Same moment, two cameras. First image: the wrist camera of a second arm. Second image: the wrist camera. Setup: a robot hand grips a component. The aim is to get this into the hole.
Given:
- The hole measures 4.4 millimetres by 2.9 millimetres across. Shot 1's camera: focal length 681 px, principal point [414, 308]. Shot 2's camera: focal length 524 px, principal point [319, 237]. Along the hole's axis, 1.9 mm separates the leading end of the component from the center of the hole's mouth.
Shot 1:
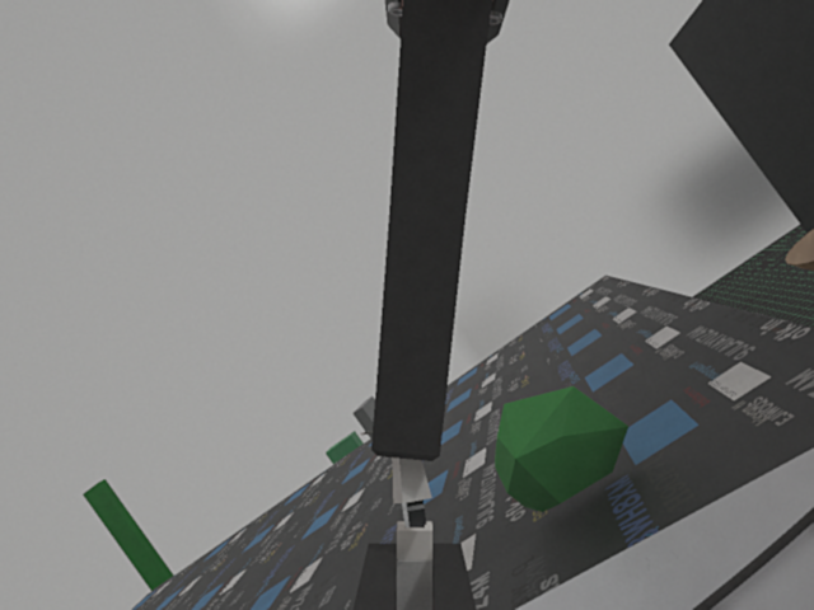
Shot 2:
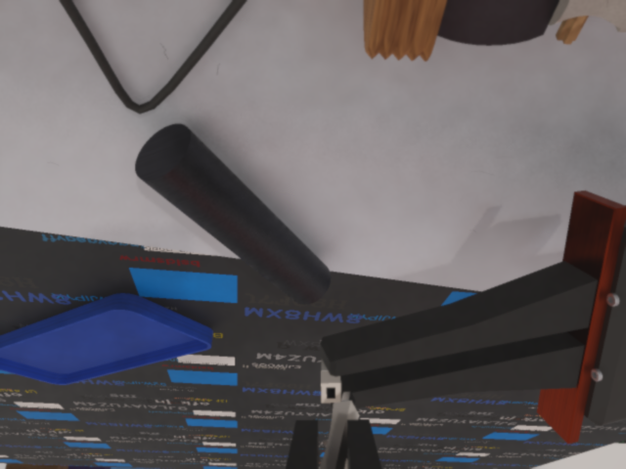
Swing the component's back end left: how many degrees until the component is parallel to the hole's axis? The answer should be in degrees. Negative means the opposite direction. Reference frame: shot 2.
-13
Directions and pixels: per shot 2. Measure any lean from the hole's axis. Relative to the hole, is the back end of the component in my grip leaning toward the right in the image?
No
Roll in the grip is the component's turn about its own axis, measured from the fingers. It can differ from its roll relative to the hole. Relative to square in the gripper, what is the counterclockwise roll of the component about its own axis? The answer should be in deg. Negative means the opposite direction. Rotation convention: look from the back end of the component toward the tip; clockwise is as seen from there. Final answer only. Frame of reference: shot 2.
23
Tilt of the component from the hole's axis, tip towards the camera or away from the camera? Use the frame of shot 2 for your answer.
towards
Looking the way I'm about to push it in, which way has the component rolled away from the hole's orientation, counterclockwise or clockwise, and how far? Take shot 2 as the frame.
Counterclockwise, 22°.
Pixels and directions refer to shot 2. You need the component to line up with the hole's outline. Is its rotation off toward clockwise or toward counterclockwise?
It's off toward counterclockwise.
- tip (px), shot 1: [416, 526]
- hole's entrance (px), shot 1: [414, 526]
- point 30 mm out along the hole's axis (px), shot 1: [414, 397]
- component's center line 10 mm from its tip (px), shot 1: [409, 480]
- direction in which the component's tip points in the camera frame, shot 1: [0.15, 0.97, -0.21]
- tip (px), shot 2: [349, 396]
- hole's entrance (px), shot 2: [331, 393]
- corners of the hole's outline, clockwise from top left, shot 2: [326, 387], [335, 387], [335, 398], [326, 398]
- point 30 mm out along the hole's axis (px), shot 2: [332, 462]
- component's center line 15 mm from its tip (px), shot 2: [340, 433]
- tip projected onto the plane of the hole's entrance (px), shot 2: [349, 392]
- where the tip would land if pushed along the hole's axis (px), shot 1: [416, 535]
